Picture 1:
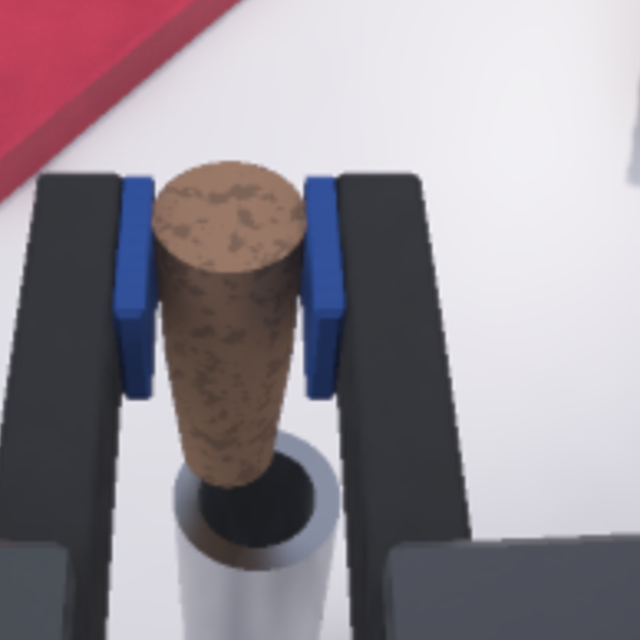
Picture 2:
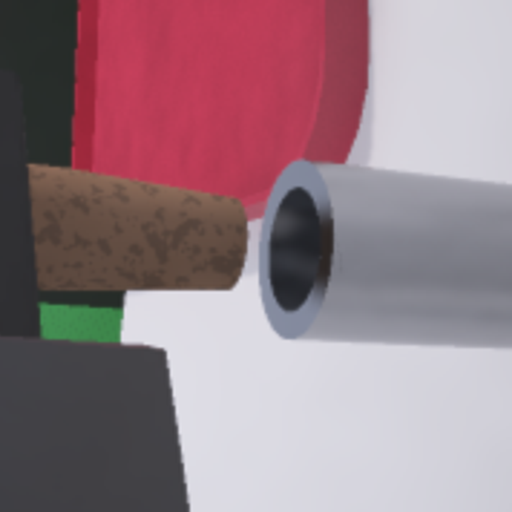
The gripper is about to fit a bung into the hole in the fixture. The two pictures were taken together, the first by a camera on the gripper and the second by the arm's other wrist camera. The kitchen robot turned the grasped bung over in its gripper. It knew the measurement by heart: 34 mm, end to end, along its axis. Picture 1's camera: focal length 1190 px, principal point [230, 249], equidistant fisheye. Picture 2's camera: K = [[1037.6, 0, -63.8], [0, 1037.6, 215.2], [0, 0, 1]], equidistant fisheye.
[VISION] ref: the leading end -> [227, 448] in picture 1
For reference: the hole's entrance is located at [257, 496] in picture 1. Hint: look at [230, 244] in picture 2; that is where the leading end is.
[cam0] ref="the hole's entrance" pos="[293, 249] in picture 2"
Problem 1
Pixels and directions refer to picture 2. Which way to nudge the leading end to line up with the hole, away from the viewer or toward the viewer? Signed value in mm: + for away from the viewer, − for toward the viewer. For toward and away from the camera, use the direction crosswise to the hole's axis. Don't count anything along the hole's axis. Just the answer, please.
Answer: -4.1
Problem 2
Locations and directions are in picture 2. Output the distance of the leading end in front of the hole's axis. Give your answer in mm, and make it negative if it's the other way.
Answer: -4.1
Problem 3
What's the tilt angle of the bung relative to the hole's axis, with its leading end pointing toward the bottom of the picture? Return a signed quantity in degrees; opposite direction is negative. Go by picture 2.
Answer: 0
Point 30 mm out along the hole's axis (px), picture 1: [263, 317]
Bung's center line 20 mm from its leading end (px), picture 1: [228, 326]
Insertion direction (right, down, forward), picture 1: [0.00, 0.67, 0.74]
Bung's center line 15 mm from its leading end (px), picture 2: [86, 231]
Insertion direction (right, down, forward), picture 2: [0.99, 0.08, 0.09]
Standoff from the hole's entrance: 5.1 mm
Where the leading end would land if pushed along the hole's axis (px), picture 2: [276, 247]
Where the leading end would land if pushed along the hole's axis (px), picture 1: [227, 474]
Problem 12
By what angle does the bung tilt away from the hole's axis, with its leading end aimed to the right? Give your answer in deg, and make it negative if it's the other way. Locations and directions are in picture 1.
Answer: 0
